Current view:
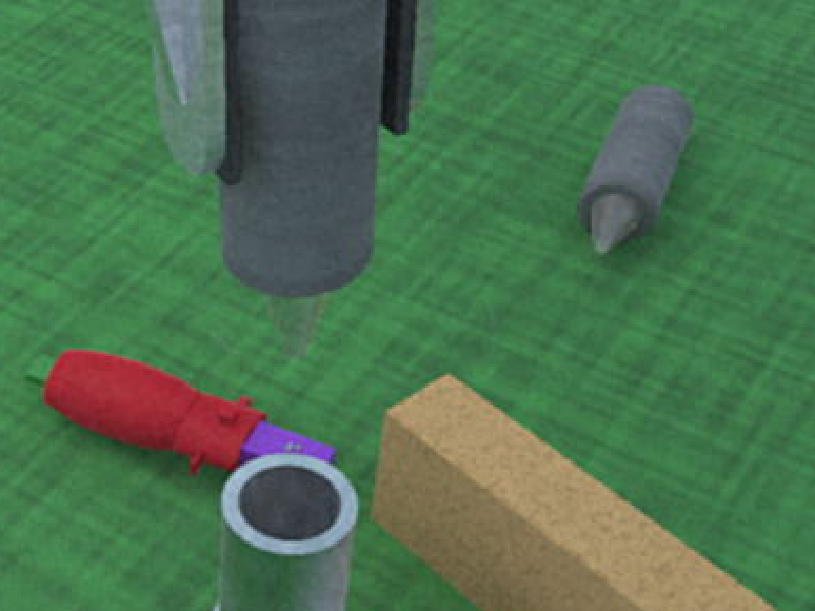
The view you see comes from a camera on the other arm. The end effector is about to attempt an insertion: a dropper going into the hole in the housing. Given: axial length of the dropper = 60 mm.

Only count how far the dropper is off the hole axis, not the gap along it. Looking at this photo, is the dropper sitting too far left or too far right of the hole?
It's sitting too far left.
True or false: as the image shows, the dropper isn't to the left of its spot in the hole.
False
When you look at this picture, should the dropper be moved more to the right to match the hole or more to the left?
right
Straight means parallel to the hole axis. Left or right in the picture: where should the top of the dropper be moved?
Right
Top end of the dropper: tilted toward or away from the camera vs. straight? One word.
toward
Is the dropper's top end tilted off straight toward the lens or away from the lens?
Toward the lens, 2 degrees.
